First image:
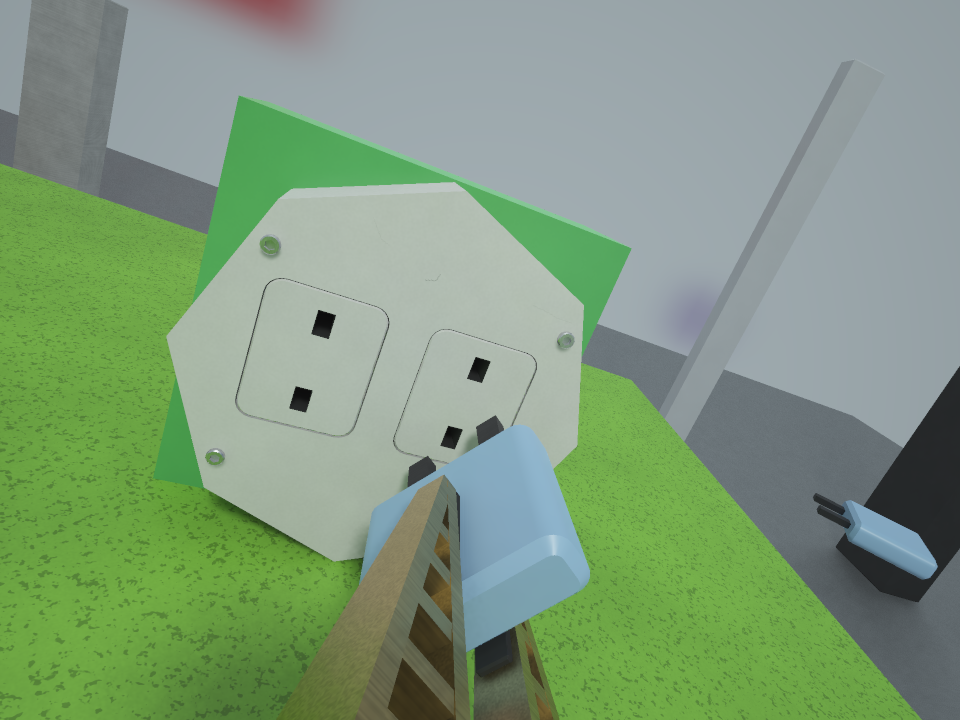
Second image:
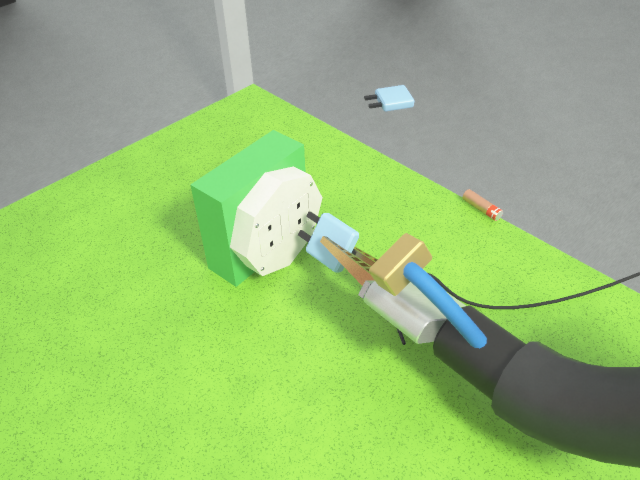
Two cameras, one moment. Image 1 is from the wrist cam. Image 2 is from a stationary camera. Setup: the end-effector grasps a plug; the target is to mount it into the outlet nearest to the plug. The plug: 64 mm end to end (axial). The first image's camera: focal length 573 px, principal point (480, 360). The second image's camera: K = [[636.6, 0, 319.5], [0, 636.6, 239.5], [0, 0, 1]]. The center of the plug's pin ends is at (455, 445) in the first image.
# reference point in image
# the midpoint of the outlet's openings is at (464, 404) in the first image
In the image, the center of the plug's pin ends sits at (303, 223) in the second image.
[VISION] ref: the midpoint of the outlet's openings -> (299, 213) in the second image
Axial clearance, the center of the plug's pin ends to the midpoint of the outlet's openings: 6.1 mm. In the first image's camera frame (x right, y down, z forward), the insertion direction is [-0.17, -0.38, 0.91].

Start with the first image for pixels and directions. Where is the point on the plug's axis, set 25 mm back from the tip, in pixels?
(459, 497)

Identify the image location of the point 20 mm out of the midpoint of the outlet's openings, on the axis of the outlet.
(476, 440)

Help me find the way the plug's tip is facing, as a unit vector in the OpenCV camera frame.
[-0.07, -0.35, 0.94]

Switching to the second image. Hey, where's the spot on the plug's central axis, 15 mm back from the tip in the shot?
(313, 230)

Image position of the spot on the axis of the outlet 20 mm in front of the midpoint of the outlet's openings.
(313, 221)

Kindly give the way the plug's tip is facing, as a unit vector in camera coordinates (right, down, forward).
[-0.70, -0.48, 0.53]

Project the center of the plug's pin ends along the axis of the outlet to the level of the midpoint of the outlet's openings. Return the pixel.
(299, 220)

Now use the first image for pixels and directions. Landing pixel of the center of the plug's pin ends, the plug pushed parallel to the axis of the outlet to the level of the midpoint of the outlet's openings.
(452, 434)

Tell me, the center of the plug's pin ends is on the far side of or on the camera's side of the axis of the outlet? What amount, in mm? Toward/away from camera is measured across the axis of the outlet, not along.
8.3 mm to the far side

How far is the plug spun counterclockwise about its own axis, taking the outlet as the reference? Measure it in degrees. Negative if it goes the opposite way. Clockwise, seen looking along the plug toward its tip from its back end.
-37

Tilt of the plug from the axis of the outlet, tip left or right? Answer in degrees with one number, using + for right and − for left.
5

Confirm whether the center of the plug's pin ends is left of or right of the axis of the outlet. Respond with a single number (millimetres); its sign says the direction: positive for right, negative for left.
-5.6

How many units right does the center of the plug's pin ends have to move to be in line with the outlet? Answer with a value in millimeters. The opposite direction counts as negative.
5.6
